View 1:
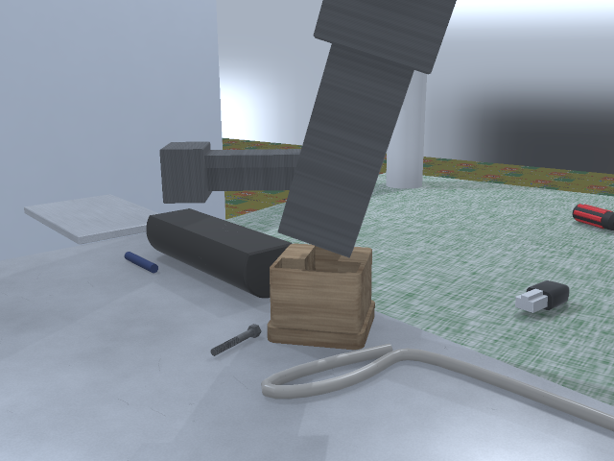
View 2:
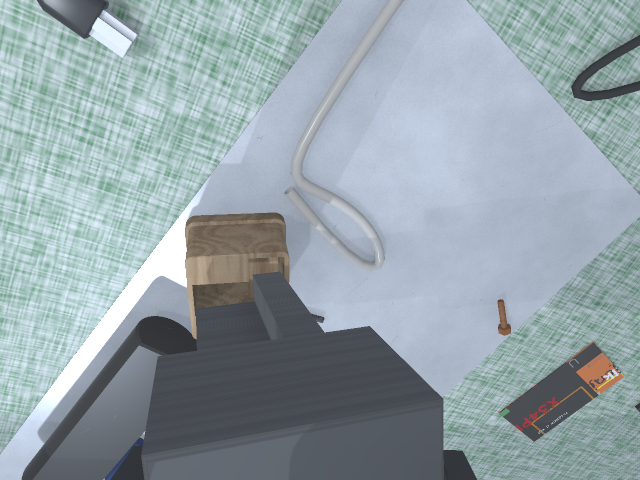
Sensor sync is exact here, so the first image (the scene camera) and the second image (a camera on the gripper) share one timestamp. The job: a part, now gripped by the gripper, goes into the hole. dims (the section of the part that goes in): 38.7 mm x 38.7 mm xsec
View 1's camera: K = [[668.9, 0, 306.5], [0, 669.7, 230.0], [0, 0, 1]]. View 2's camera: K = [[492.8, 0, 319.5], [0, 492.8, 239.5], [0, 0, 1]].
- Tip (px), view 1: (320, 232)
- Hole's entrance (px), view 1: (322, 257)
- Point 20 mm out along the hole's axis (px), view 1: (322, 221)
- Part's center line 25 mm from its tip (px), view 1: (334, 189)
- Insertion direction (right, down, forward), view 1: [0.01, 0.97, 0.26]
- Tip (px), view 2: (240, 317)
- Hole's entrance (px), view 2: (239, 297)
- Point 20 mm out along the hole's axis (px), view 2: (241, 323)
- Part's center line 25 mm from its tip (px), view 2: (246, 337)
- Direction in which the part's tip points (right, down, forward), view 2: [-0.25, -0.17, 0.95]
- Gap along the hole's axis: 14.0 mm
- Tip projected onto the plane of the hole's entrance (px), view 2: (239, 299)
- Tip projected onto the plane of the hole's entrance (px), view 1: (320, 257)
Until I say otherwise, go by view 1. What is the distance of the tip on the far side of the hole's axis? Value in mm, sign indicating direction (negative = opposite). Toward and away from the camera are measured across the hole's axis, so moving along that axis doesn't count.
0.2
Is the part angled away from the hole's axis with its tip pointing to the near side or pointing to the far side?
Far side
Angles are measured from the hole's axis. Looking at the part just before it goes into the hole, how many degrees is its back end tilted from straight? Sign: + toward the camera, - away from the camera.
+8°
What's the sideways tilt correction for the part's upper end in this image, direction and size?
Left, 16°
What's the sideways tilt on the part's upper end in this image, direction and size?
Right, 16°
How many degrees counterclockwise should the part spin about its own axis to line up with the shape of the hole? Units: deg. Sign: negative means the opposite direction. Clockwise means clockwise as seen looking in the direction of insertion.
-1
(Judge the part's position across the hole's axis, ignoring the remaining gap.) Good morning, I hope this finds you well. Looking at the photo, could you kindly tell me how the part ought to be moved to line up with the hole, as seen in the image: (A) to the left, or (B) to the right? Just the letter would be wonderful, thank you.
B
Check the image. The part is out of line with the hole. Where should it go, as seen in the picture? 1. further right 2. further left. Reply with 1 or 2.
1
